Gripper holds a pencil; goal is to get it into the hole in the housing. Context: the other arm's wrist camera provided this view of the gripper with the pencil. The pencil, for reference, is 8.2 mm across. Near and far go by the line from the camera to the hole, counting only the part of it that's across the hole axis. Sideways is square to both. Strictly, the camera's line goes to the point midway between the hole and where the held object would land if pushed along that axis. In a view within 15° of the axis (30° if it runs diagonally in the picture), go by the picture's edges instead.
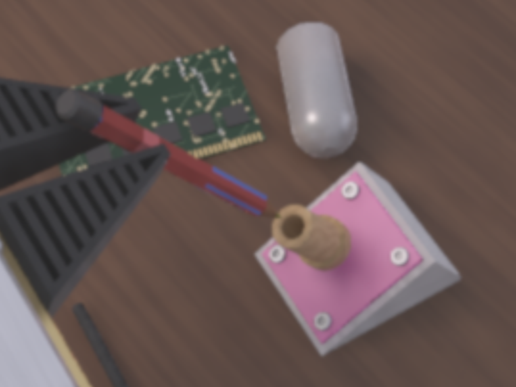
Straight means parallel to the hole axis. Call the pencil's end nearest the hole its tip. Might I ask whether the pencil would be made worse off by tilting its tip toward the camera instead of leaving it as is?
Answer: Yes

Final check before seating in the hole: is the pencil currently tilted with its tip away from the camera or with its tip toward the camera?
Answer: It is tilted with its tip 7° toward the camera.

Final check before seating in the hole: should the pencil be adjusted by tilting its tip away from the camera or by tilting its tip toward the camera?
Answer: It should be adjusted by tilting its tip 7° away from the camera.
